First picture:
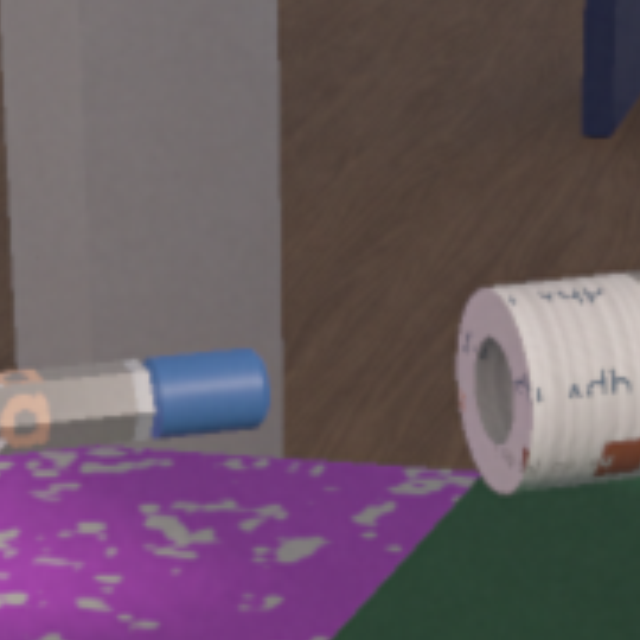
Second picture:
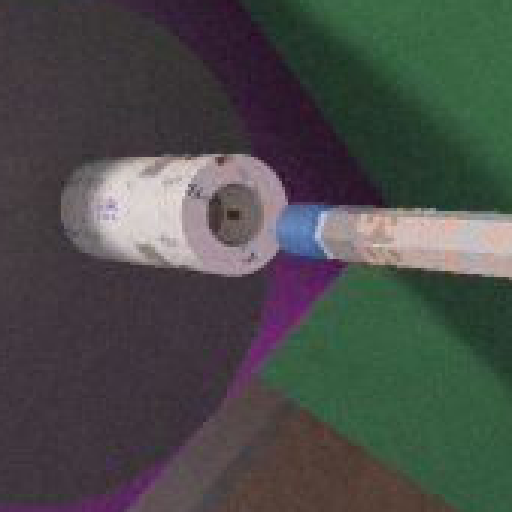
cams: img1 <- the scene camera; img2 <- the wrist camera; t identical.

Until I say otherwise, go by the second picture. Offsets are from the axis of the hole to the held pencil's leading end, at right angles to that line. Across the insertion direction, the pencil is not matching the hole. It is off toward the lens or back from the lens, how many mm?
Toward the lens, 3.8 mm.

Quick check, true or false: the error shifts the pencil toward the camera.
True

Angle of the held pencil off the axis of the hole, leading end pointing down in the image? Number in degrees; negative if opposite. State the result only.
0
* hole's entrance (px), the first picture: [494, 391]
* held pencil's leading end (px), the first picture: [260, 387]
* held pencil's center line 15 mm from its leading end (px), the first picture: [134, 400]
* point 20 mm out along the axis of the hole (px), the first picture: [333, 409]
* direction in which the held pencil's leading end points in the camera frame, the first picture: [0.96, -0.12, 0.25]
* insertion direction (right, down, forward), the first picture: [0.96, -0.13, 0.24]
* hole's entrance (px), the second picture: [235, 214]
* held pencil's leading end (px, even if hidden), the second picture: [294, 228]
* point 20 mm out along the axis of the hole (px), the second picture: [287, 217]
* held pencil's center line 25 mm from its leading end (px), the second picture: [373, 234]
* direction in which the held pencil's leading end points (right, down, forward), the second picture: [-0.63, -0.05, 0.77]
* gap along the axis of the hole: 29.2 mm
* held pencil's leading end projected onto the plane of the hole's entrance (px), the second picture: [217, 224]
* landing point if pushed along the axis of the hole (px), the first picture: [498, 360]
